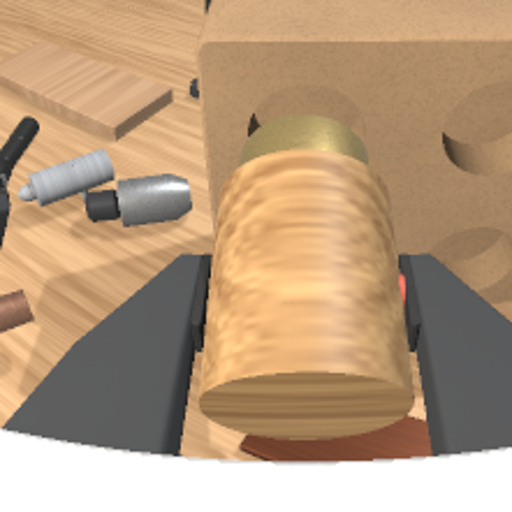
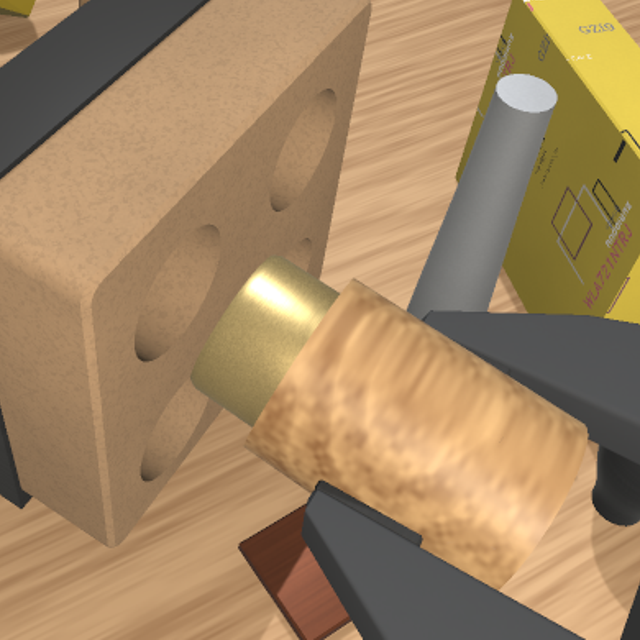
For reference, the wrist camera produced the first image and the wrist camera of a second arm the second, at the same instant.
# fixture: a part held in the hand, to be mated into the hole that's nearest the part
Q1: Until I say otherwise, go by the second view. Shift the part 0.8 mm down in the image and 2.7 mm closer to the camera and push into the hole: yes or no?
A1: No. That move goes the wrong way. Swing the part's tail end 5° up in the image and 9° closer to the camera, pivoting on its leading end. Move the part 0.8 mm down in the image and 2.7 mm farther from the camera. Then push it straight in.
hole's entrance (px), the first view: (307, 134)
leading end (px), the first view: (303, 157)
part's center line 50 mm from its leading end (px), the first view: (305, 343)
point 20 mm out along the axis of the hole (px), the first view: (307, 182)
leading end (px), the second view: (233, 318)
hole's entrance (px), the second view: (179, 293)
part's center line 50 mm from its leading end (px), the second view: (455, 466)
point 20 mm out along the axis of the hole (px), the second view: (263, 339)
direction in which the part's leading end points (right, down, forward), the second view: [-0.82, -0.54, 0.20]
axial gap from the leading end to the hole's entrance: 13.3 mm
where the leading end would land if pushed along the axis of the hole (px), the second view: (177, 288)
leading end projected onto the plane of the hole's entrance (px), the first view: (303, 126)
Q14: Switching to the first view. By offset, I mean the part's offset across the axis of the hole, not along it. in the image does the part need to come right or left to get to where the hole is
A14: right
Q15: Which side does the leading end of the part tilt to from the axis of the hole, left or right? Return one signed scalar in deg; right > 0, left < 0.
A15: -1
